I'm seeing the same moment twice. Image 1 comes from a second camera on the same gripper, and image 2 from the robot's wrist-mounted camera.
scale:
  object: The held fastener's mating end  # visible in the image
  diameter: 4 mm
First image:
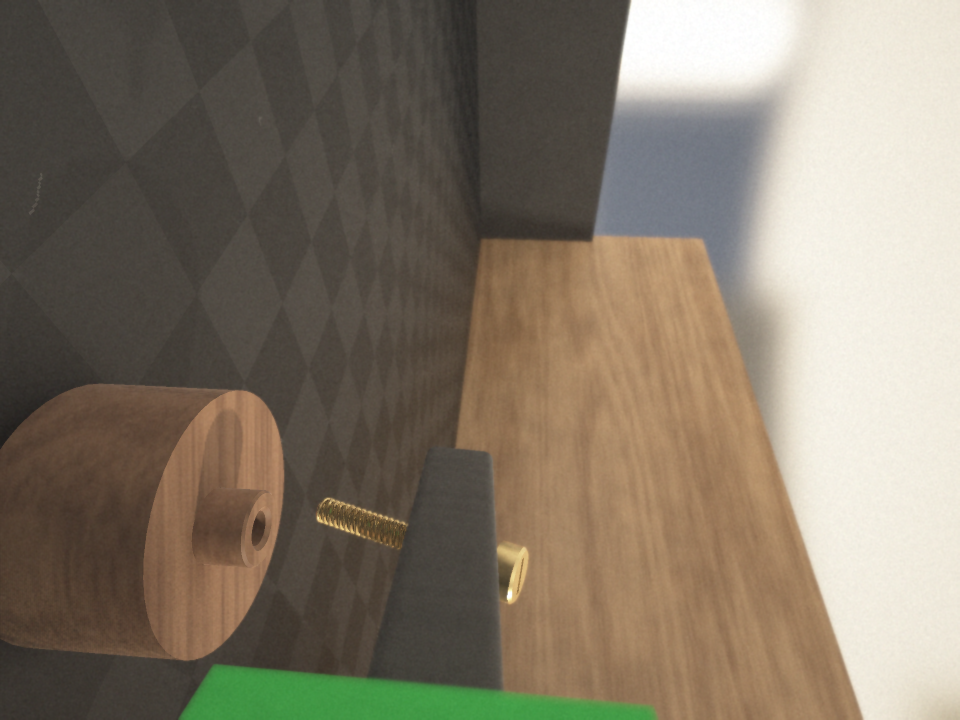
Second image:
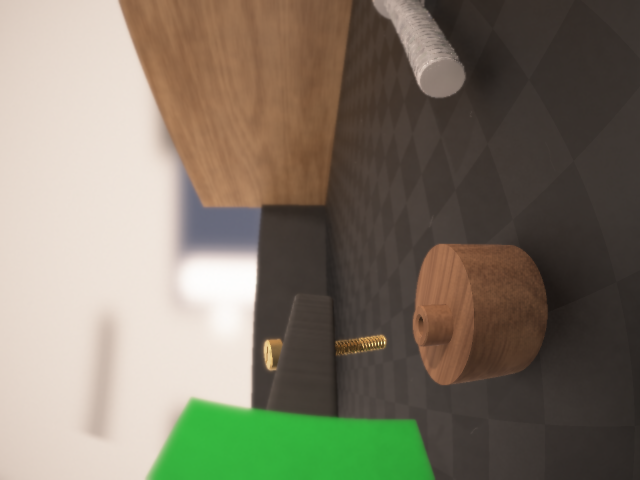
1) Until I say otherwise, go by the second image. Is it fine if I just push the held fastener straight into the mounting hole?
Not yet. Tilt the held fastener's tail end 5° toward the top of the picture and 18° away from the viewer, pivoting on its leading end. Shift the held fastener 0.40 cm toward the top of the picture and 0.16 cm toward the viewer. Then push it straight in.
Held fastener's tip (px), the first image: (323, 509)
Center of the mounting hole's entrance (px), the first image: (262, 528)
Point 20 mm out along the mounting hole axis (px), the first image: (383, 536)
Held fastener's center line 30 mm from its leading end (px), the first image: (500, 569)
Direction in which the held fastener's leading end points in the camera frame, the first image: [-0.92, -0.17, 0.35]
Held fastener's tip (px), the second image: (383, 341)
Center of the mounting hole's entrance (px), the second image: (419, 326)
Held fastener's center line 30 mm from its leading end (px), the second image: (278, 354)
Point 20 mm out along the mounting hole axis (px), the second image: (350, 328)
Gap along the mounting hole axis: 1.05 cm
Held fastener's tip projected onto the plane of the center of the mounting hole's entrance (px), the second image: (417, 339)
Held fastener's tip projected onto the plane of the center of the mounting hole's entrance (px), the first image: (259, 505)
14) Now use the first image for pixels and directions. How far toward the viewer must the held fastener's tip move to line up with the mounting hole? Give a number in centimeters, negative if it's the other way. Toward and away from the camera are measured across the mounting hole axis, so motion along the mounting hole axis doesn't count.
-0.26
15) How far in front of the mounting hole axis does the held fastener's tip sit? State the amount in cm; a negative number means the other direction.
+0.26
